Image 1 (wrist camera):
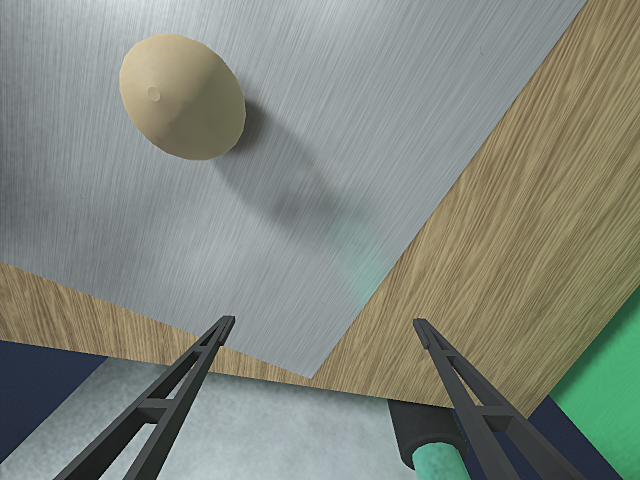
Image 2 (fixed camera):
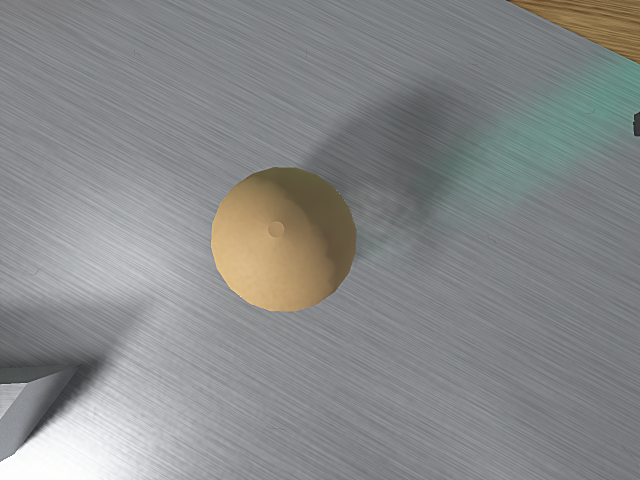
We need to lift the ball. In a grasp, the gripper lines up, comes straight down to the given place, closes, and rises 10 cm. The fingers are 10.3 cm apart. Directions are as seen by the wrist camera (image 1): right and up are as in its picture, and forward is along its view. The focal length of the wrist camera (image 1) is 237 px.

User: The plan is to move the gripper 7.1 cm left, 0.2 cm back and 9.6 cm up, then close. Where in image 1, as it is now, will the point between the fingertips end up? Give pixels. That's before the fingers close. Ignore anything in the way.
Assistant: [200, 154]

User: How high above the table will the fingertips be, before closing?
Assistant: 6.2 cm

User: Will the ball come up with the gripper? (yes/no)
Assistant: no

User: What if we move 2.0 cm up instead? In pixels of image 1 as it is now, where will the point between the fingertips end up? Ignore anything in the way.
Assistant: [323, 286]

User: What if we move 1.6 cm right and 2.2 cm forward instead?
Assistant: [346, 308]

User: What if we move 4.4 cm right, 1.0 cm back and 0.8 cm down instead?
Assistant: [404, 340]
